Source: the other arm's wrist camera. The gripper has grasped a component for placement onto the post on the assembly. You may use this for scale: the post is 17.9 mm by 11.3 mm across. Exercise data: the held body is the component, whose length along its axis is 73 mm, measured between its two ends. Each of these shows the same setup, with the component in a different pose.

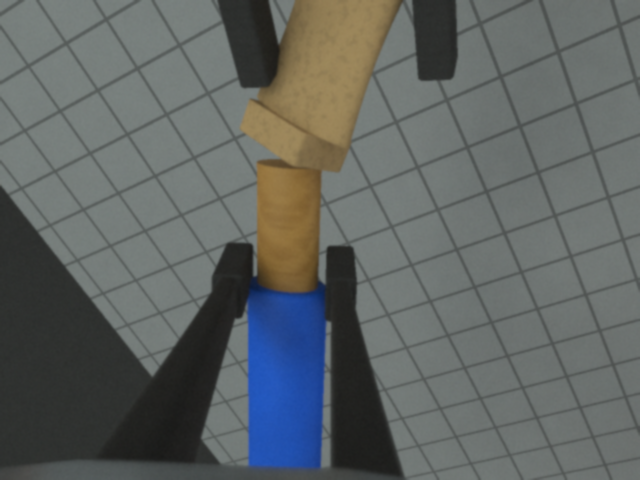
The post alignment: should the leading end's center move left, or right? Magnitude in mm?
right, 0.1 mm
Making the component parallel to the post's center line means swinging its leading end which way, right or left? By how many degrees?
right, 19.1°
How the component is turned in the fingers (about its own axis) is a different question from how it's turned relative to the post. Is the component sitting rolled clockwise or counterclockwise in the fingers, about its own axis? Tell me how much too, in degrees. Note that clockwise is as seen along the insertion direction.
clockwise, 30.4°
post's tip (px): (289, 163)

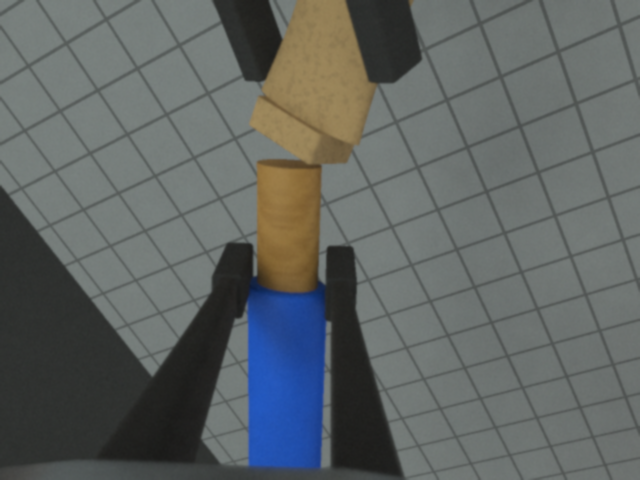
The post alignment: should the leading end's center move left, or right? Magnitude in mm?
left, 2.3 mm
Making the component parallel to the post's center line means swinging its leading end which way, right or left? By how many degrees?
right, 18.3°
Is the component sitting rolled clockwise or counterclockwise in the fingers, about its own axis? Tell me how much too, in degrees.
counterclockwise, 5.7°
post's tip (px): (289, 163)

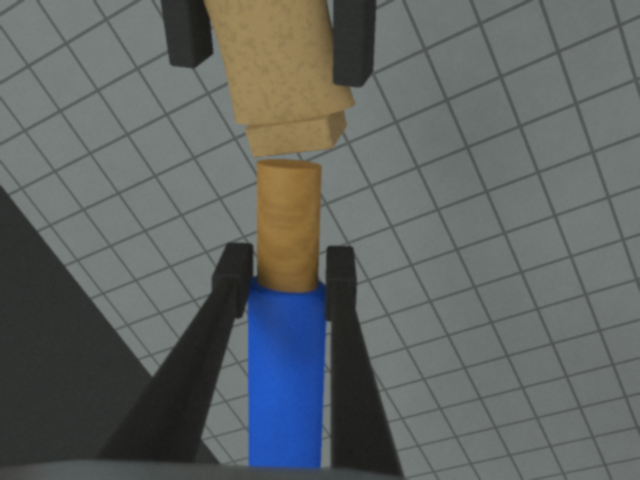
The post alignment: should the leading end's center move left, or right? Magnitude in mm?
left, 3.1 mm
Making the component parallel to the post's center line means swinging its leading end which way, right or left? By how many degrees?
left, 14.9°
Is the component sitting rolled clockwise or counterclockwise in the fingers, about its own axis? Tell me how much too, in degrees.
counterclockwise, 2.2°
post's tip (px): (289, 163)

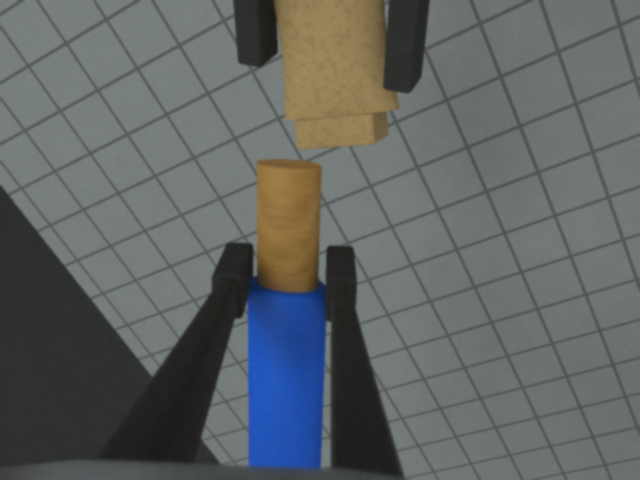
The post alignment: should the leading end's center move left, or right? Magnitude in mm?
left, 15.1 mm
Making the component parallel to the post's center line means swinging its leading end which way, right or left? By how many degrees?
left, 8.7°
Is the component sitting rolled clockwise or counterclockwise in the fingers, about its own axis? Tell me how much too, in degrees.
counterclockwise, 1.6°
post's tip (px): (289, 163)

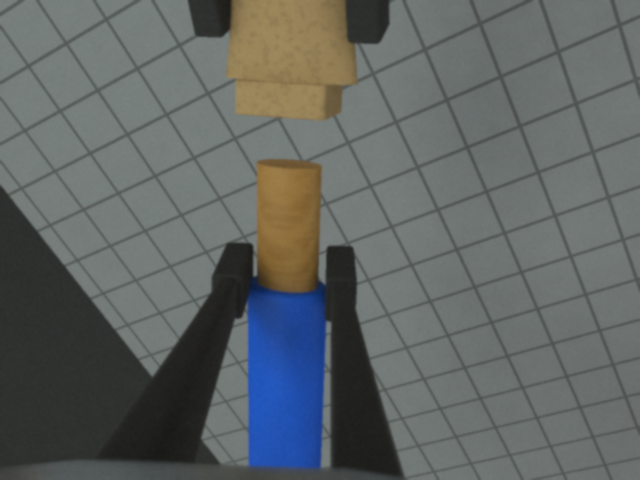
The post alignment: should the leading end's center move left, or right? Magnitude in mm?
0.0 mm
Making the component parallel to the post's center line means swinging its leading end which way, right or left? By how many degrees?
0.0°
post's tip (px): (289, 163)

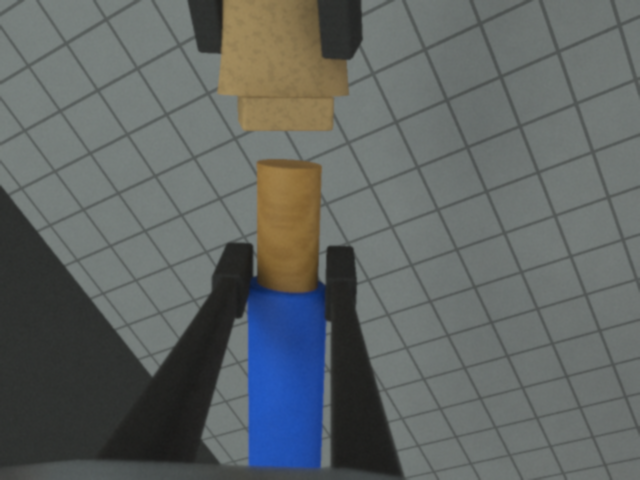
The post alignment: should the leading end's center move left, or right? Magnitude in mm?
right, 1.4 mm
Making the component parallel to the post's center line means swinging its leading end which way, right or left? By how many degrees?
0.0°
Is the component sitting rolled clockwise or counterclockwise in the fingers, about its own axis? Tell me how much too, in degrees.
counterclockwise, 28.2°
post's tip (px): (289, 163)

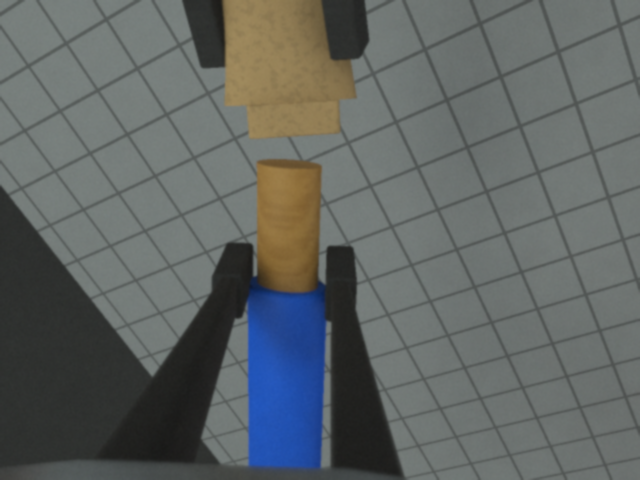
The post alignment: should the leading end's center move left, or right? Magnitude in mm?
left, 1.0 mm
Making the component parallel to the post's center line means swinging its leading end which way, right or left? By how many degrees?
left, 4.7°
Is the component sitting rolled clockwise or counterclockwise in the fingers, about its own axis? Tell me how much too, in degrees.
counterclockwise, 22.9°
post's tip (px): (289, 163)

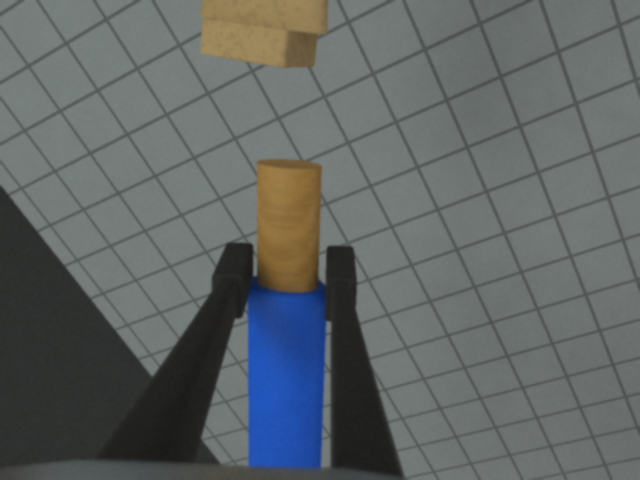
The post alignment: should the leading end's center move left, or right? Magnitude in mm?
right, 8.1 mm
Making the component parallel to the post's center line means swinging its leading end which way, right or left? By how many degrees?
right, 5.2°
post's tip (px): (289, 163)
